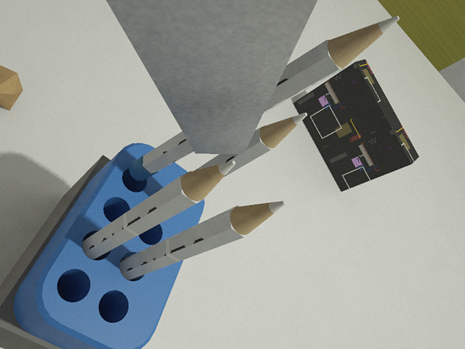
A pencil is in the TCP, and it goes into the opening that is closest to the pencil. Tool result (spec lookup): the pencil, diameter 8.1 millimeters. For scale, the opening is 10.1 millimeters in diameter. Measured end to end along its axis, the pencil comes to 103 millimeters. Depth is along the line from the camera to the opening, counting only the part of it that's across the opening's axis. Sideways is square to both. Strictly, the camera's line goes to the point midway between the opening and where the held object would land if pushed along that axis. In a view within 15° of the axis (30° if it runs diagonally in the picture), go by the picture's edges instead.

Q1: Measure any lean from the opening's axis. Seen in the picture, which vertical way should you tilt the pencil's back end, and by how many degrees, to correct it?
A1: Up, 5°
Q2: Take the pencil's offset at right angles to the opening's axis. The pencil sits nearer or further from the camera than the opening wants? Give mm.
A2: Further, 3.1 mm.
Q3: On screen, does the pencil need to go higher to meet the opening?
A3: No
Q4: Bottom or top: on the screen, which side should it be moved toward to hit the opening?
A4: bottom
